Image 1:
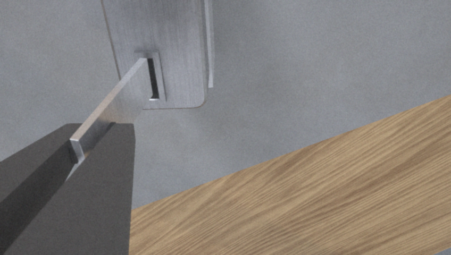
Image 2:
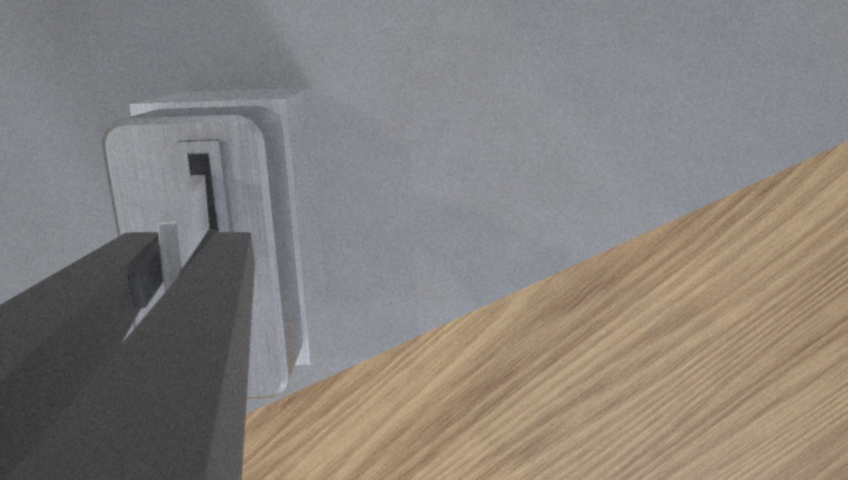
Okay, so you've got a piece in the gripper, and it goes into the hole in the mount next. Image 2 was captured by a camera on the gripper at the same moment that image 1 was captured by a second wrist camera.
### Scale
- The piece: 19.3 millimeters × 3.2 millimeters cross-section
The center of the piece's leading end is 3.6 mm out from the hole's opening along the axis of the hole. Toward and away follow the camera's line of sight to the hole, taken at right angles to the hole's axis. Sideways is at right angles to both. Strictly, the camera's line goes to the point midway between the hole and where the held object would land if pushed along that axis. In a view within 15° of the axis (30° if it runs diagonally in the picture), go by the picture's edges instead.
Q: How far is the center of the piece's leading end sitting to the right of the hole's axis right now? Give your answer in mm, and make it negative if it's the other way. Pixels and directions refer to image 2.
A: 0

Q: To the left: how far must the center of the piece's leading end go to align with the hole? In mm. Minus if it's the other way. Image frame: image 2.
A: 0

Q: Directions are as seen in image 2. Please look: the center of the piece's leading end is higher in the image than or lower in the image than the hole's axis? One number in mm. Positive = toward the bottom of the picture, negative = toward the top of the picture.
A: 4

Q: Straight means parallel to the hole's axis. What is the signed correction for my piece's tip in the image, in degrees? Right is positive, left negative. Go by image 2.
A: 13.1°

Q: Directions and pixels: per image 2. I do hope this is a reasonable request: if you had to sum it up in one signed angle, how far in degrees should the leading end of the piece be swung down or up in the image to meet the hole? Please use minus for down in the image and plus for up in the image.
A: +2.8°

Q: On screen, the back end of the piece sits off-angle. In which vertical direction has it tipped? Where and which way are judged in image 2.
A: Up

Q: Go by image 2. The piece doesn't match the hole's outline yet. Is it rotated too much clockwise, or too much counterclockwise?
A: It's rotated too much clockwise.

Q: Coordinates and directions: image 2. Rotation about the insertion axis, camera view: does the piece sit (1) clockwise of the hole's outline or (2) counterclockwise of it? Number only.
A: 1

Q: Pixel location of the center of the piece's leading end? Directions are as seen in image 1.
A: x=146, y=76

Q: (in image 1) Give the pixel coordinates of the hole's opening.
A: x=150, y=80

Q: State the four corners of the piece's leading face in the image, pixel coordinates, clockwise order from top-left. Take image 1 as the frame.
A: x=140, y=57, x=147, y=58, x=152, y=94, x=146, y=93

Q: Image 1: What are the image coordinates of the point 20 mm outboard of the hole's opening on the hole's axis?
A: x=142, y=102

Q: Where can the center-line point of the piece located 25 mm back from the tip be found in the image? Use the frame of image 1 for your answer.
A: x=122, y=108

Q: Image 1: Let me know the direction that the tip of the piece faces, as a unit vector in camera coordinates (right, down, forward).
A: [0.22, -0.62, 0.76]

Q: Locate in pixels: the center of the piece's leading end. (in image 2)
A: x=201, y=212

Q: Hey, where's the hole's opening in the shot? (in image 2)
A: x=202, y=195

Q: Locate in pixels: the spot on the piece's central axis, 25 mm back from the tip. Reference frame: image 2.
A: x=191, y=234

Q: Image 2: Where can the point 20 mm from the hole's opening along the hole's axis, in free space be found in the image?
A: x=175, y=214

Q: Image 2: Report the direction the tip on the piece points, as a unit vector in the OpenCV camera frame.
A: [-0.22, -0.24, 0.95]

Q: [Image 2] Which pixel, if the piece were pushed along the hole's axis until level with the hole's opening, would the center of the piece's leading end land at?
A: x=205, y=208

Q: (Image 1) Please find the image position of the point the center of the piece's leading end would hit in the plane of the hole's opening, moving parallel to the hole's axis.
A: x=148, y=73
